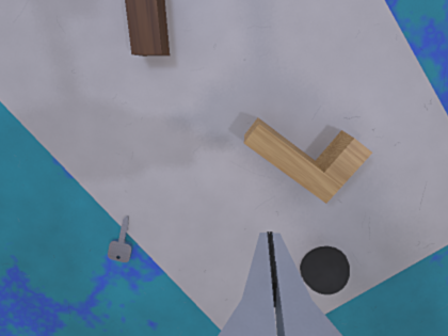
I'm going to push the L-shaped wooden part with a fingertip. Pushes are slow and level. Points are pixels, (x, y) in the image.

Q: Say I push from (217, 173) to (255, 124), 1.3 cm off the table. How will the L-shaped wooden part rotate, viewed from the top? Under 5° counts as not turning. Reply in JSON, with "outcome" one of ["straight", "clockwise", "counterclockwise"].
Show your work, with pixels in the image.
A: In the image, it goes mostly up.
The center of mass is at (306, 158).
The push's line passes left of the center of mass.
Pushing up, left of the center of mass, turns it clockwise.
Answer: {"outcome": "clockwise"}
